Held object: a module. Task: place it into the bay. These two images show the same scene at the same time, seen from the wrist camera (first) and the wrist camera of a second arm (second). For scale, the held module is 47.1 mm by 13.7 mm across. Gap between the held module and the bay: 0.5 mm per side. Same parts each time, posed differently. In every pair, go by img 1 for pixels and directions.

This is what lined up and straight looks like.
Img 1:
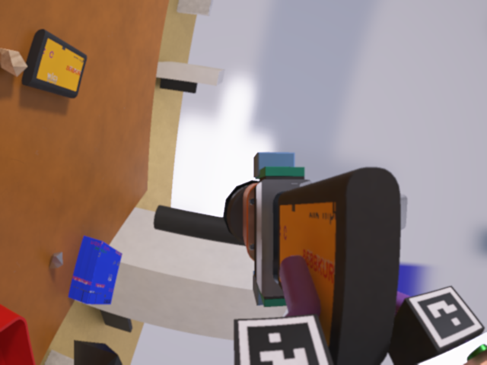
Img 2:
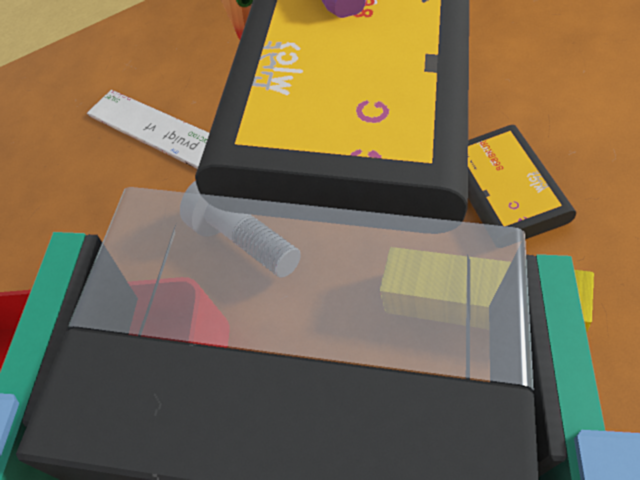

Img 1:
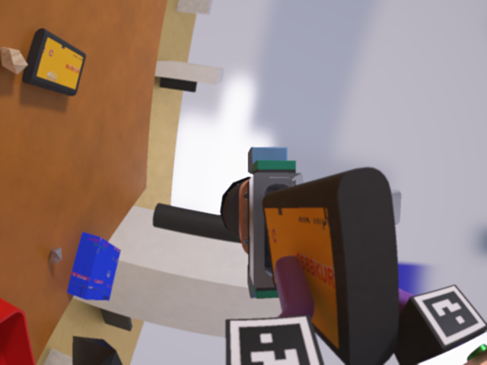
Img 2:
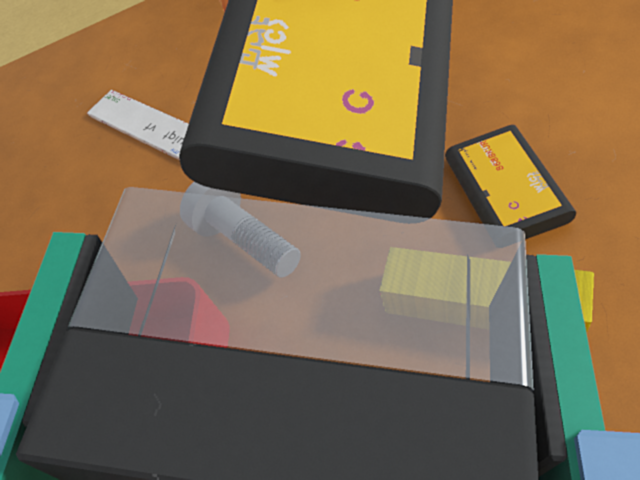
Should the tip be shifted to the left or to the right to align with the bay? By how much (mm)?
Right, 1.1 mm

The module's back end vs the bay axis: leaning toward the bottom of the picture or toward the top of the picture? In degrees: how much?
Up, 0.2°

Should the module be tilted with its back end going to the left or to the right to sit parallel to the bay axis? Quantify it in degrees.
Left, 4.3°

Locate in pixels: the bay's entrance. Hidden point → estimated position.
x=278, y=231

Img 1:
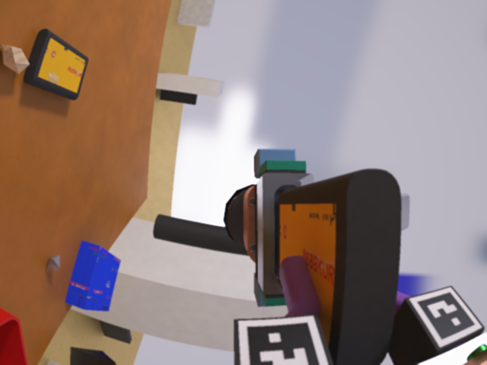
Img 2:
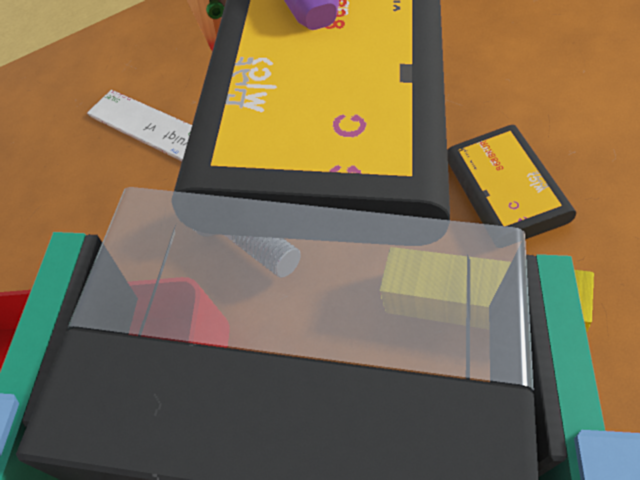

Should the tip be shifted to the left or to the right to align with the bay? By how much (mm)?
Right, 0.1 mm

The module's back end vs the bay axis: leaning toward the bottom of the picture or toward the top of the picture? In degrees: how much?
Down, 3.4°

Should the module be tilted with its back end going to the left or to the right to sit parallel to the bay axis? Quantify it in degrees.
0.0°

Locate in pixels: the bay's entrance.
x=289, y=234
